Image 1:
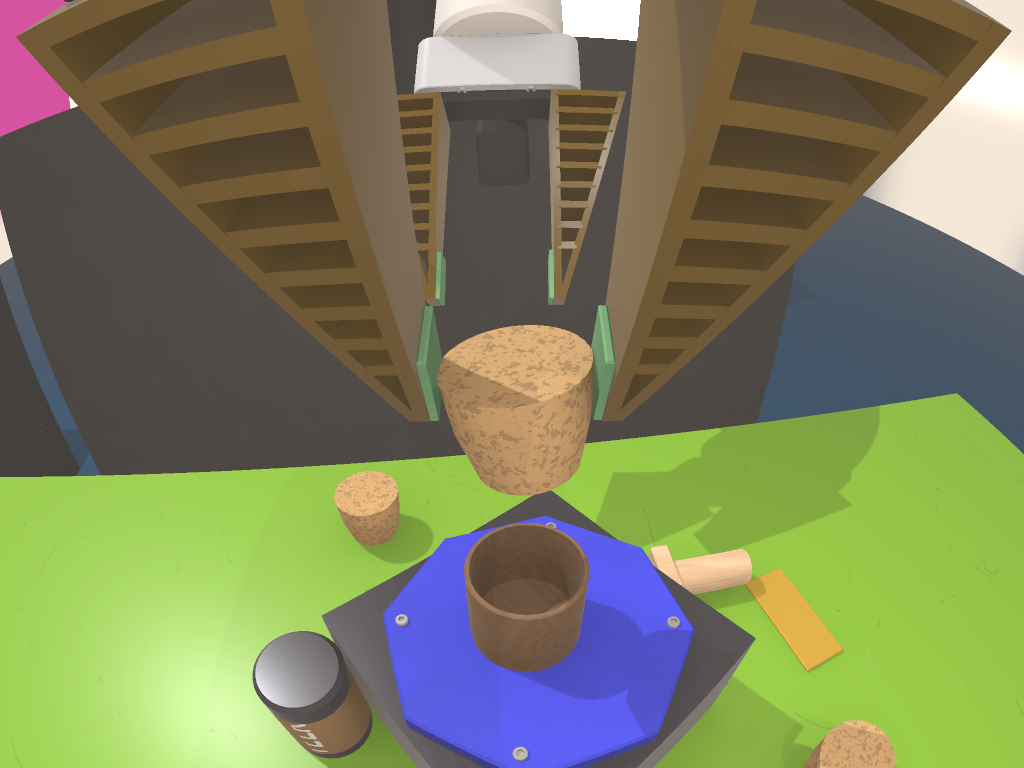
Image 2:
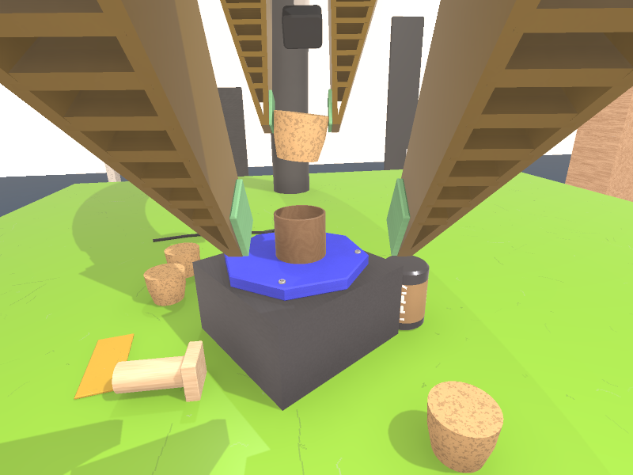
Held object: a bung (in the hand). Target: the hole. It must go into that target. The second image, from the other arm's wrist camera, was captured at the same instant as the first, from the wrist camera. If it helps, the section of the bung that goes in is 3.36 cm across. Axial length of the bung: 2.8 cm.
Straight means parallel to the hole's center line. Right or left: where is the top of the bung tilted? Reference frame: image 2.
right
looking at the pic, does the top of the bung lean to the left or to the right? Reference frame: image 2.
right
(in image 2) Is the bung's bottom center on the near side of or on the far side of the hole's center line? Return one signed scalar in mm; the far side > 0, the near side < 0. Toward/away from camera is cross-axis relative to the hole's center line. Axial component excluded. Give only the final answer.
-4.9
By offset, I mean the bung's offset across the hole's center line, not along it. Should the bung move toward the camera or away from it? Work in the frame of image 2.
away
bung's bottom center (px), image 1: (528, 457)
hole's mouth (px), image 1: (526, 567)
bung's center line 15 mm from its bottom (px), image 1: (521, 410)
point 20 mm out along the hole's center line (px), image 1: (527, 521)
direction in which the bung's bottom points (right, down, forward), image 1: [0.13, 0.83, 0.54]
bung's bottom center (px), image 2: (297, 158)
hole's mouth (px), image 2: (299, 211)
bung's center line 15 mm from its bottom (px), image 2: (299, 135)
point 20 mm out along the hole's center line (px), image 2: (298, 184)
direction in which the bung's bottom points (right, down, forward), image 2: [-0.11, 0.94, 0.33]
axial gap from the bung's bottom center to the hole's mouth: 38.5 mm
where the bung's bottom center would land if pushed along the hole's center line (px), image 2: (299, 214)
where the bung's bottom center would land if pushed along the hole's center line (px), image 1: (526, 554)
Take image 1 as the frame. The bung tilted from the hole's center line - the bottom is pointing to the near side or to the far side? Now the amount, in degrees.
1 degree to the far side
